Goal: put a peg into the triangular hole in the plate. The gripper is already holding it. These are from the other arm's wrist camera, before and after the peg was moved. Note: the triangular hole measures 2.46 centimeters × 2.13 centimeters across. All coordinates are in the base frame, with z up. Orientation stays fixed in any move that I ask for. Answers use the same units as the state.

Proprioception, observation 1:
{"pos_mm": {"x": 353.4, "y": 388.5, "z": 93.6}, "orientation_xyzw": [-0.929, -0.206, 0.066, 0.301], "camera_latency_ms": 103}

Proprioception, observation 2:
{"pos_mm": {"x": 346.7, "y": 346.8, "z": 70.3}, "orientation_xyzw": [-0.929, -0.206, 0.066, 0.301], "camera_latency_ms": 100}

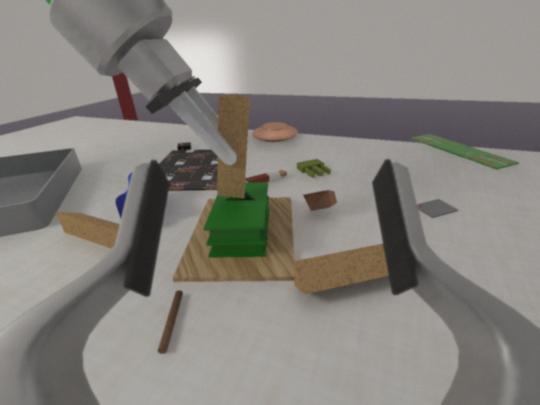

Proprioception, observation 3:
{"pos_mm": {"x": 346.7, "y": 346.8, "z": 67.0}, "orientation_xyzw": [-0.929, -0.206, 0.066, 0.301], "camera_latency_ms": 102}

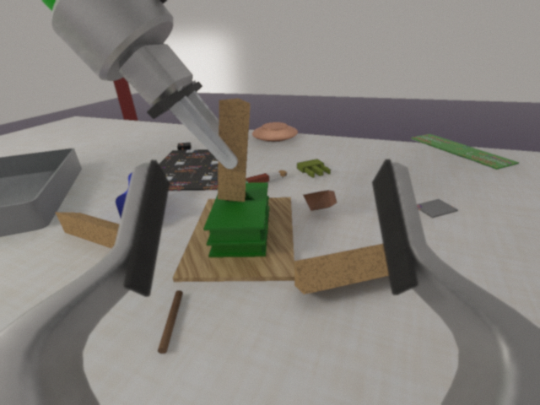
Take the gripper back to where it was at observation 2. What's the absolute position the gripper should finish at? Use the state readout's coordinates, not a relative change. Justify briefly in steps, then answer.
Now at {"x": 346.7, "y": 346.8, "z": 67.0}
Move by {"x": 0.0, "y": 0.0, "z": 3.3}
x: 346.7 + 0.0 = 346.7
y: 346.8 + 0.0 = 346.8
z: 67.0 + 3.3 = 70.3
So: {"x": 346.7, "y": 346.8, "z": 70.3}
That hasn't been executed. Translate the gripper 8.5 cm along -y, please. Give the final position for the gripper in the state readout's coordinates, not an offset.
{"x": 346.7, "y": 261.8, "z": 67.0}
